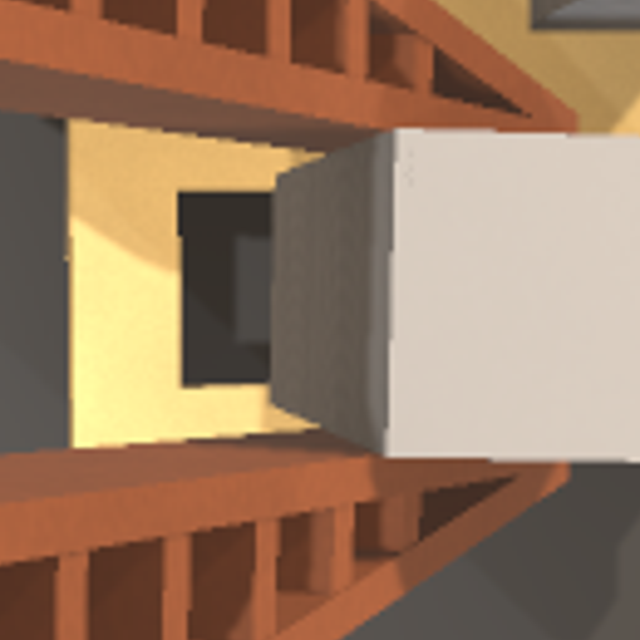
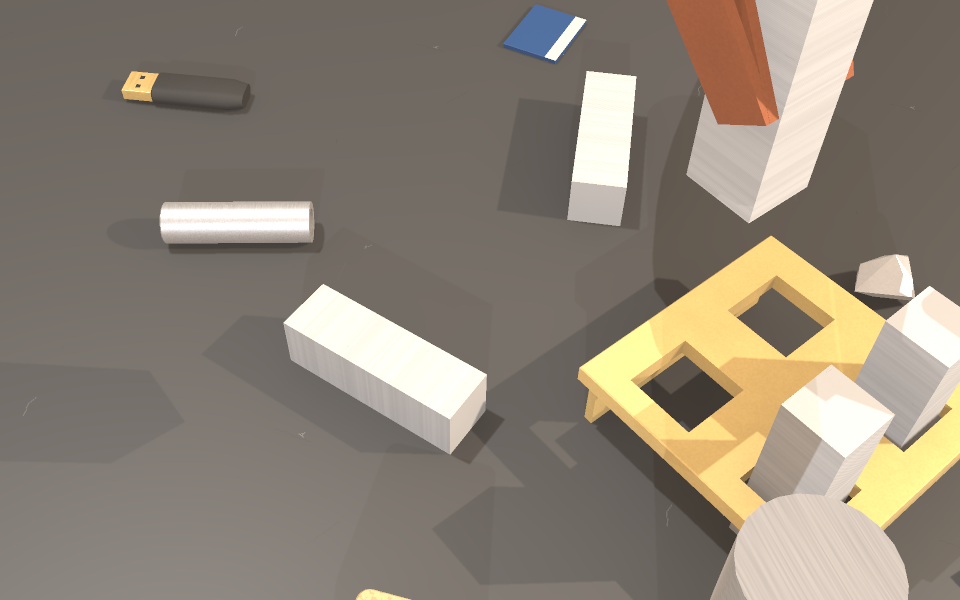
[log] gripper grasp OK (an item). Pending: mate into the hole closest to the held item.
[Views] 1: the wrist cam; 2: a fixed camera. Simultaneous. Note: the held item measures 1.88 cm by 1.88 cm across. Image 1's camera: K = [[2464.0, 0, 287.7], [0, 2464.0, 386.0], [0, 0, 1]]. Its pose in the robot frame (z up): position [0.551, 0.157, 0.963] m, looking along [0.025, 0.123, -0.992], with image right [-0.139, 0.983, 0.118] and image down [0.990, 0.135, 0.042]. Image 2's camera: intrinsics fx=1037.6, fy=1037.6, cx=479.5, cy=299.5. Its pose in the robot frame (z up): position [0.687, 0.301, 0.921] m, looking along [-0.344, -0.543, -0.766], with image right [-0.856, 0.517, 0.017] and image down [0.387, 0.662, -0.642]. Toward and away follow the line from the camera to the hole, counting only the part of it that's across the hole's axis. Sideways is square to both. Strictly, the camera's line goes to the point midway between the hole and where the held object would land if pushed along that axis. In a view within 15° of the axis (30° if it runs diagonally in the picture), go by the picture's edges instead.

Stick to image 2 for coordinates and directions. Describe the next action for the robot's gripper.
It's lined up and straight, so guide it straight in.
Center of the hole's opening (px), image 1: (276, 288)
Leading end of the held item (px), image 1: (385, 293)
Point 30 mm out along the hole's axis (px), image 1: (310, 289)
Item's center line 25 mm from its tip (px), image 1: (439, 294)
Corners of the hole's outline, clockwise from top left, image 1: (178, 190), (373, 190), (374, 386), (179, 387)
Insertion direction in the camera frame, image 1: [-0.12, -0.04, 0.99]
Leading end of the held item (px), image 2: (746, 180)
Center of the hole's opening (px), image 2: (686, 384)
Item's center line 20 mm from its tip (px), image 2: (767, 110)
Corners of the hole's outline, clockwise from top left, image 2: (630, 379), (685, 340), (743, 390), (688, 432)
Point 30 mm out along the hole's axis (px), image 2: (706, 317)
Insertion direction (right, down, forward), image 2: [-0.02, 0.64, 0.77]
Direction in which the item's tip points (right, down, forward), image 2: [-0.02, 0.64, 0.77]
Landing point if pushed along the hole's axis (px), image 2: (686, 385)
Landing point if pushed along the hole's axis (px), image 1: (276, 290)
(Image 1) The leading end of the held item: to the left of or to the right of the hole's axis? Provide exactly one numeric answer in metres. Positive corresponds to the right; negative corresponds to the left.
0.0000
